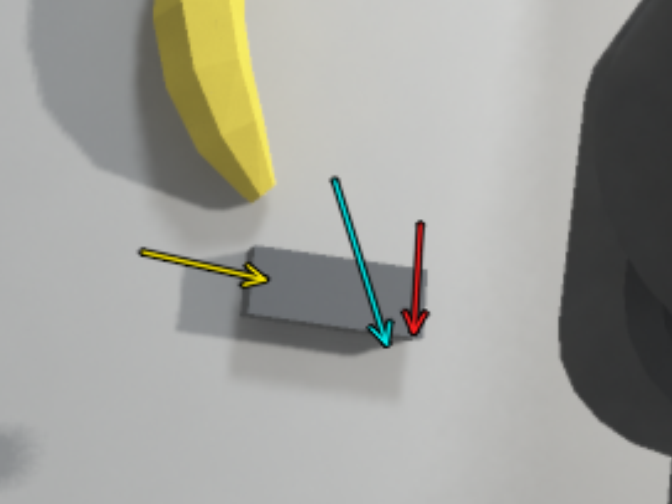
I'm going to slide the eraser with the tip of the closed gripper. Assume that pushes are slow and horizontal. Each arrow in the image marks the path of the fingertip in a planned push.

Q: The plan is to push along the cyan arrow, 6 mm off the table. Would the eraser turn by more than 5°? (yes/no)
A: yes
